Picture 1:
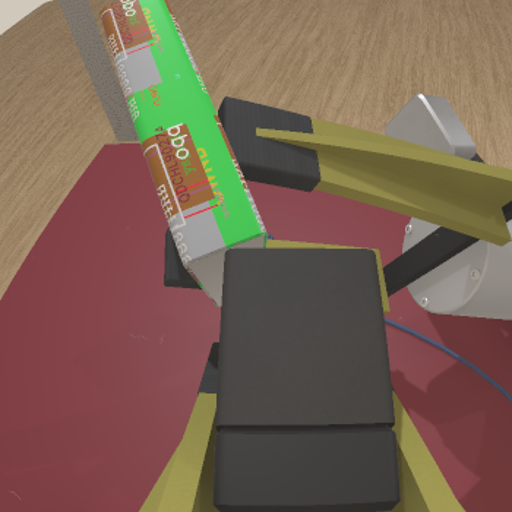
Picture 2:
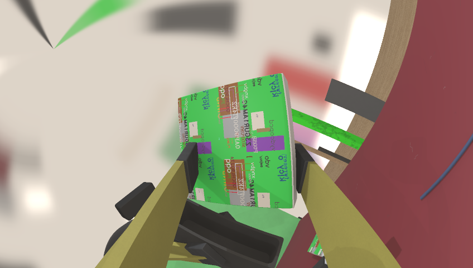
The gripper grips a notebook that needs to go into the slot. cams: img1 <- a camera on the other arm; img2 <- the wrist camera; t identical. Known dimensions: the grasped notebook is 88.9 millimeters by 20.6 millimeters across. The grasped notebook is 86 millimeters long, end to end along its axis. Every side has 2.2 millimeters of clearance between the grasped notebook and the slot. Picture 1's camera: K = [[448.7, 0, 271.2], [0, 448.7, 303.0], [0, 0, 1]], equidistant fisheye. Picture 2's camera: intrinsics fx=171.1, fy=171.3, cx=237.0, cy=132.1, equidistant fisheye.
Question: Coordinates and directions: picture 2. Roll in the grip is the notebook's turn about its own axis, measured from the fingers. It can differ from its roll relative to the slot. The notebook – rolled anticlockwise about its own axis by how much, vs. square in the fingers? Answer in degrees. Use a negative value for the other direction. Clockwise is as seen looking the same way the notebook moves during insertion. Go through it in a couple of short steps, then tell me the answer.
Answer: Across its leading end, its midline runs from (192, 195) to (295, 202)
Square in the fingers, that would run from (181, 202) to (292, 193)
So it's rolled about 26° clockwise
Final answer: -26

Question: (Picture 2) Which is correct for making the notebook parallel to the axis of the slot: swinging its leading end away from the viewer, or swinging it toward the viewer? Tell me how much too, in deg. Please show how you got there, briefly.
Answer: If it were straight, the notebook would be seen about 41° from end-on
It's seen about 70° from end-on
Its rear end leans 70 - 41 = 29° away from the viewer, so its leading end points toward the viewer
Final answer: 29° away

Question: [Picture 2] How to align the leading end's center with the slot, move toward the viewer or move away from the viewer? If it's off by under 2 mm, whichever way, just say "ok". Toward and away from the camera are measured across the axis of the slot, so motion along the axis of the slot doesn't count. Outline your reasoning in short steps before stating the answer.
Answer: Picture 2: leading end at (236, 200), slot at (222, 231)
Picture 1: leading end at (234, 281), slot at (291, 346)
Let g be the gap along the axis, d the offset away from picture 2's camera, and s the offset to the right in picture 2
s ≈ 8.5 mm
In picture 2 it looks 24.9 mm out along the axis: 0.5 g + 0.86 d - 0.05 s = 24.9
In picture 1 it looks 21.2 mm out along the axis: 0.92 g + 0.15 d - 0.35 s = 21.2
Solving: g = 23.7 mm, d = 15.7 mm
Final answer: Toward

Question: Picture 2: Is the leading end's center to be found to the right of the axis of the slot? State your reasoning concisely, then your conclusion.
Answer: Leading end at (236, 200), slot at (222, 231)
Gap along the axis ≈ 23.8 mm
Pushed straight in, it lands at (234, 217)
Its miss has a component of 10.2 px to the right
Scale that way ≈ 1.2 px/mm
Offset = 10.2 / 1.2 = 8.5 mm
Final answer: Yes

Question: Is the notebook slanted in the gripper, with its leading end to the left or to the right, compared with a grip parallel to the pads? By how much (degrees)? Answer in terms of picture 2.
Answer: 6° right

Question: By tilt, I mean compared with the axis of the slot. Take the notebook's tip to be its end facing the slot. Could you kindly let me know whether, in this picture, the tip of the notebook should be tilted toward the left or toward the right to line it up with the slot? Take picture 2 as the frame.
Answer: The tip should be tilted toward the left.

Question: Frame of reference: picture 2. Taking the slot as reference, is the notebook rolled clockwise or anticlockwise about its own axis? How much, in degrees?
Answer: 2° clockwise

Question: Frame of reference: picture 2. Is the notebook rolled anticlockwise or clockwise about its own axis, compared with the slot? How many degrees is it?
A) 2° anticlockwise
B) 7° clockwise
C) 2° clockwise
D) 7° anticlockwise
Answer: C
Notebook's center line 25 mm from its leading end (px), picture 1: (207, 211)
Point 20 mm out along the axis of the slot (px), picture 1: (290, 286)
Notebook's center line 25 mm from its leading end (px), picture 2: (234, 168)
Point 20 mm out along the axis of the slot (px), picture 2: (223, 217)
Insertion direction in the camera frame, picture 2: [-0.10, 0.89, 0.45]
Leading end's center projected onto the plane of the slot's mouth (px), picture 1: (231, 350)
